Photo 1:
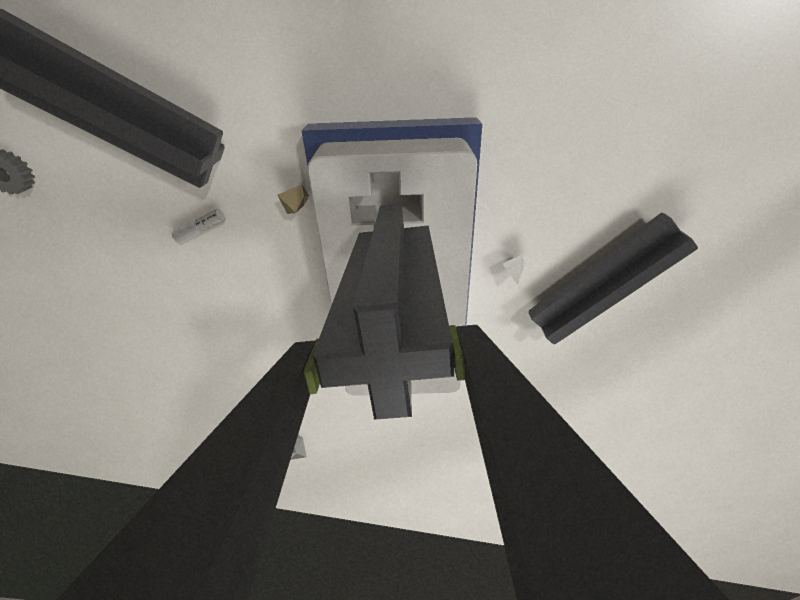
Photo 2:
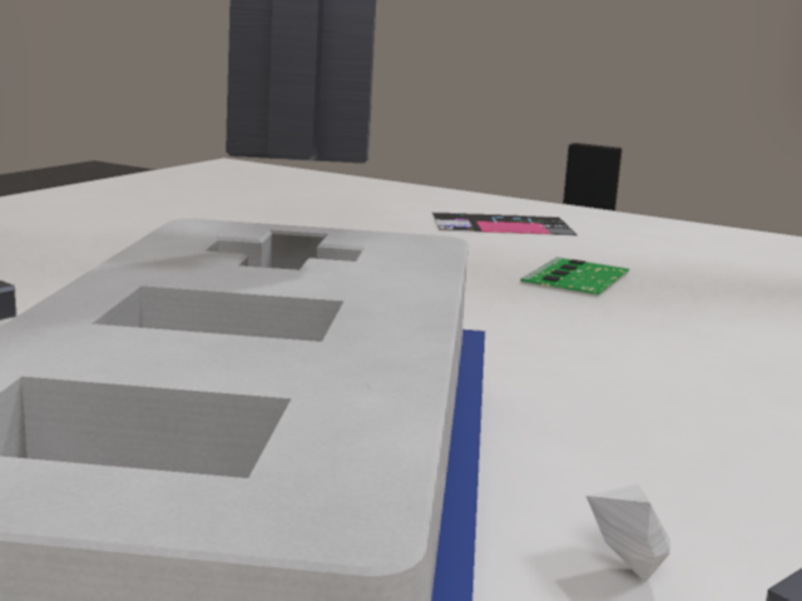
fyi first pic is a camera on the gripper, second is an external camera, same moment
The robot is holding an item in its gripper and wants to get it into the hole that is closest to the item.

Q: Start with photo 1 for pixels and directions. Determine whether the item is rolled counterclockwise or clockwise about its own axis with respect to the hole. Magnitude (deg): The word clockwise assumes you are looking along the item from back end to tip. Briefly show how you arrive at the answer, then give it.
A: Across its tip, its midline runs from (362, 241) to (427, 235)
Matched to the hole, that would run from (362, 239) to (427, 237)
So it's rolled about 4° counterclockwise
Answer: Counterclockwise, 4°
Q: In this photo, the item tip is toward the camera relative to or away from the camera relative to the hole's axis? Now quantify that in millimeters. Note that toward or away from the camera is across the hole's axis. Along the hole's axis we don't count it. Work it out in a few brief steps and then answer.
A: Photo 1: tip at (394, 238), hole at (386, 209)
Photo 2: tip at (298, 160), hole at (283, 248)
Let g be the gap along the axis, d the offset away from photo 1's camera, and s the offset to the right in photo 1
s ≈ 6.0 mm
In photo 1 it looks 15.8 mm out along the axis: 0.37 g + 0.93 d - 0.03 s = 15.8
In photo 2 it looks 25.7 mm out along the axis: 0.97 g - 0.23 d - 0.07 s = 25.7
Solving: g = 28.3 mm, d = 5.9 mm
Answer: Away, 5.9 mm
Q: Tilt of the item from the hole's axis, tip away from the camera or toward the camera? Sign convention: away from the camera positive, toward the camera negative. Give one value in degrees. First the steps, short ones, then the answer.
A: If it were straight, the item would be seen about 26° from end-on
It's seen about 17° from end-on
Its back end leans 26 - 17 = 9° toward the camera, so its tip points away from the camera
Answer: +9
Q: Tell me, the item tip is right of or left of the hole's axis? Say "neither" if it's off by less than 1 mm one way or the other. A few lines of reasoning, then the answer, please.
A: Tip at (394, 238), hole at (386, 209)
Gap along the axis ≈ 28.3 mm
Pushed straight in, it lands at (395, 219)
Its miss has a component of 9.3 px right
Scale that way ≈ 1.57 px/mm
Offset = 9.3 / 1.57 = 5.9 mm
Answer: Right
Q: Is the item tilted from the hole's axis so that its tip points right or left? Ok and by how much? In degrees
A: Right, 1°
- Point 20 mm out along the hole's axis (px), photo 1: (385, 222)
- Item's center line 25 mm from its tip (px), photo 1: (393, 252)
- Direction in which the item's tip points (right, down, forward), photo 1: [0.00, -0.45, 0.90]
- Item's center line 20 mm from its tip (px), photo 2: (301, 90)
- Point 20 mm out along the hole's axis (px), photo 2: (284, 183)
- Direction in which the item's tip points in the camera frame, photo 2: [-0.05, 0.99, 0.13]
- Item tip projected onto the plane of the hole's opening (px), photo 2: (296, 254)
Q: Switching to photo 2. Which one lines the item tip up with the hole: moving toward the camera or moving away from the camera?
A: Away
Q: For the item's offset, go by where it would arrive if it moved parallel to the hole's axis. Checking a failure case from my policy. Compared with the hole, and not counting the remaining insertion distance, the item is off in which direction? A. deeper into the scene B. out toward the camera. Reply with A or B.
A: B
